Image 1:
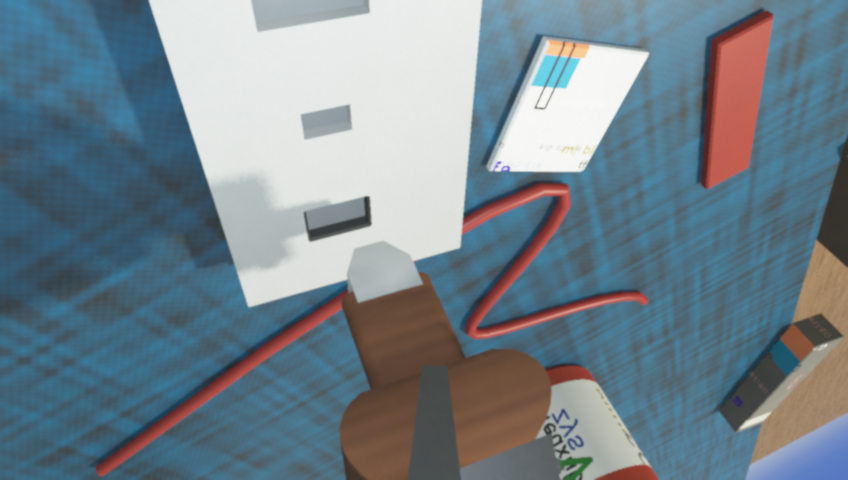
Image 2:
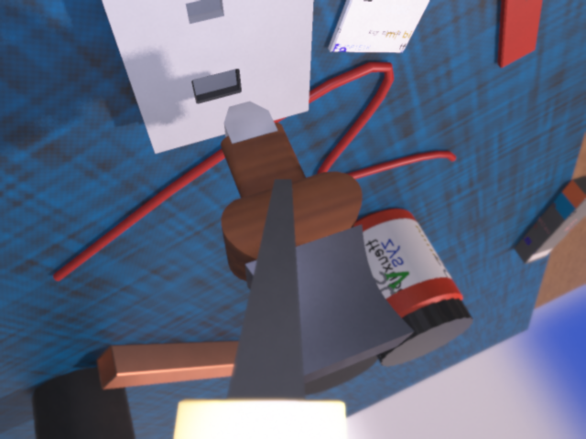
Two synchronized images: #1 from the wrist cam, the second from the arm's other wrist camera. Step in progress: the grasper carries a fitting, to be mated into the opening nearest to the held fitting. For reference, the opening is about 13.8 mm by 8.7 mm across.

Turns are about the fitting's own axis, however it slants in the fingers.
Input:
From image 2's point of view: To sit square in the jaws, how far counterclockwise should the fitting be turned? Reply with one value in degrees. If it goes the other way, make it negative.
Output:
0.0
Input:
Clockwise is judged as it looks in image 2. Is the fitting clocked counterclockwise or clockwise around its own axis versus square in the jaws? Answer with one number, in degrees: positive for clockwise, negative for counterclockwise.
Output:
0.0
